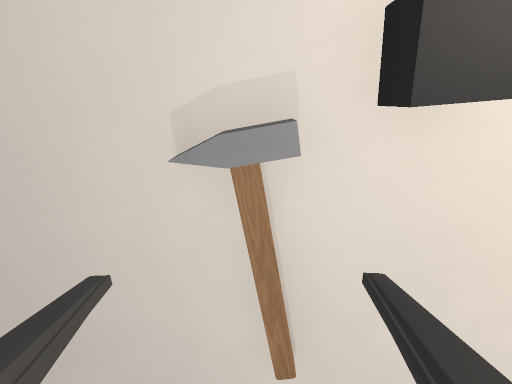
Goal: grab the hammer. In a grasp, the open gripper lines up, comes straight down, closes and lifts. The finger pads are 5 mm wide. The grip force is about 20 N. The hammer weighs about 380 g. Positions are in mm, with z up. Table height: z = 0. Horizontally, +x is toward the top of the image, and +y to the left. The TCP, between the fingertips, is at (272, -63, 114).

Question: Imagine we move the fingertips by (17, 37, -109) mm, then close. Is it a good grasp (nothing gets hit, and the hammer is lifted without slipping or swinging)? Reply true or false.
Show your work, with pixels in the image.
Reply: Open fingertips: (136, 168) and (263, 166)
Their height above the table: 6 mm
Way in: clear.
The fingers overlap it by 12 mm from their tips.
Width at the pads: 22 mm
Once gripped, the pads press on it head-on.
Weight: about 380 g
Center of mass: (249, 169), 1 mm horizontally from the middle of where it's gripped
The pads can hold that.
Answer: true

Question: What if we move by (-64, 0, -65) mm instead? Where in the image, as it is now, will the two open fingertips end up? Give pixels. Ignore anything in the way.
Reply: (177, 291) and (314, 290)

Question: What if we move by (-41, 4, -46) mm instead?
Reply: (158, 283) and (317, 281)

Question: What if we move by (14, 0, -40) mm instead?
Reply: (148, 207) and (336, 204)
